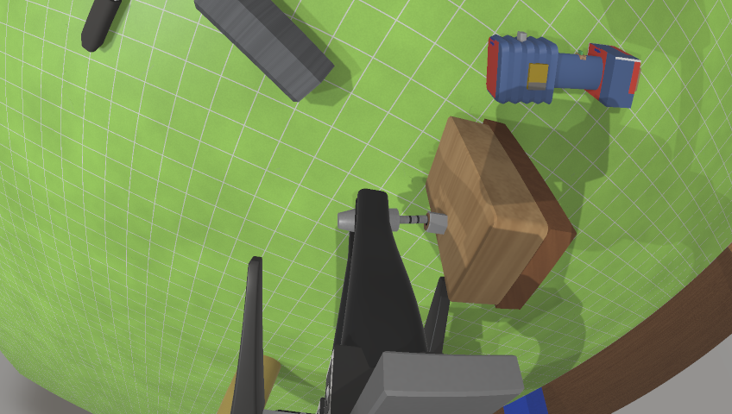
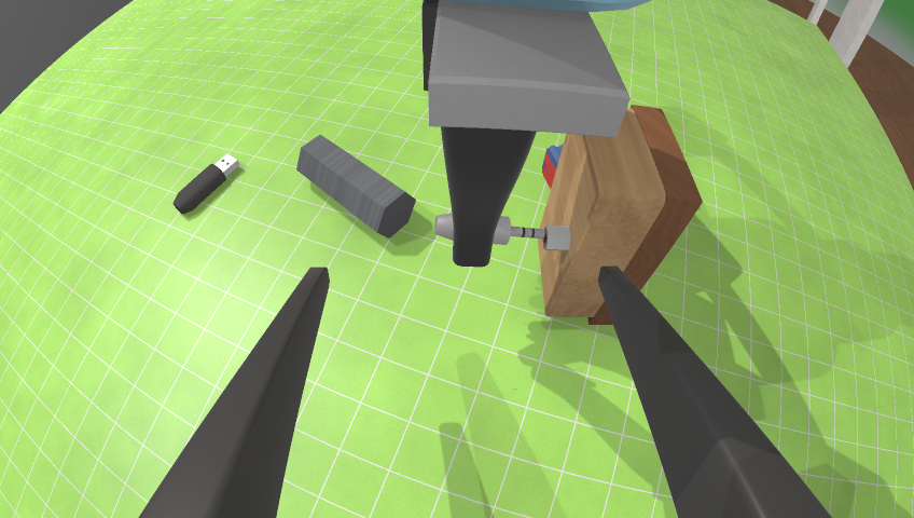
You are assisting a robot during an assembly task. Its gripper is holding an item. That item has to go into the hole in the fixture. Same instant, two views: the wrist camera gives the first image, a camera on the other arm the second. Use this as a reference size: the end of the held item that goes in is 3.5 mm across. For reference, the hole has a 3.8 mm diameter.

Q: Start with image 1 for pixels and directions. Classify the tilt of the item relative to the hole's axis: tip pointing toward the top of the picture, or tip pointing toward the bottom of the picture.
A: Up
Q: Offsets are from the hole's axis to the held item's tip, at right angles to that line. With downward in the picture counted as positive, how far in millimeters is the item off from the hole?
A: -1 mm
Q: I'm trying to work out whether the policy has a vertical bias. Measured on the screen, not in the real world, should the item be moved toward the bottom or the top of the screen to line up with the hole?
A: Bottom
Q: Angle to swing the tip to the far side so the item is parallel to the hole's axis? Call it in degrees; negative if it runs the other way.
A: -5
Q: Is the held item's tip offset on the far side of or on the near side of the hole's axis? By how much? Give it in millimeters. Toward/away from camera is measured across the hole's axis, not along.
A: 1 mm to the near side
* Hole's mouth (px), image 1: [426, 221]
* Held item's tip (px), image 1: [427, 219]
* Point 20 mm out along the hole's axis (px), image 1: [382, 214]
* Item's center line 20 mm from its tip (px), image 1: [382, 220]
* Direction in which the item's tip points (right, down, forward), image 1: [0.98, -0.01, 0.21]
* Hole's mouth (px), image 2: [545, 237]
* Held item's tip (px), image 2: [544, 234]
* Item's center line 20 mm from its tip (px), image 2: [489, 229]
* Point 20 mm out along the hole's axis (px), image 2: [489, 235]
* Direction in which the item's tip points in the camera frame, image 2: [0.98, 0.07, 0.19]
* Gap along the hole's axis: 0 mm
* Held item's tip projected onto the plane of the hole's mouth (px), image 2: [545, 234]
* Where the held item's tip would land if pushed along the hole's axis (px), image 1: [427, 219]
